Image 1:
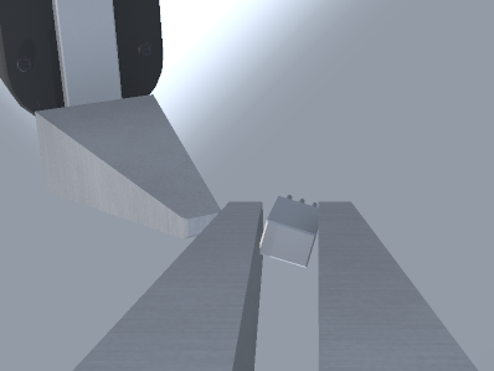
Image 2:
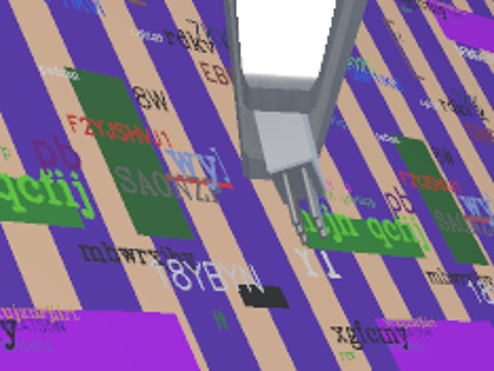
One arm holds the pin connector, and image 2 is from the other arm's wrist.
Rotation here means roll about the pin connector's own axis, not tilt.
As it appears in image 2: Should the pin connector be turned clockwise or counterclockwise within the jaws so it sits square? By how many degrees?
clockwise, 16 degrees
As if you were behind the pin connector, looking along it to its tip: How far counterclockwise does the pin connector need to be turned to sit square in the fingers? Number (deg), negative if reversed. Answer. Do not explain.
16
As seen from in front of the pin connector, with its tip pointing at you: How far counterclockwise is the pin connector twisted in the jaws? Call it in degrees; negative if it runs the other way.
16
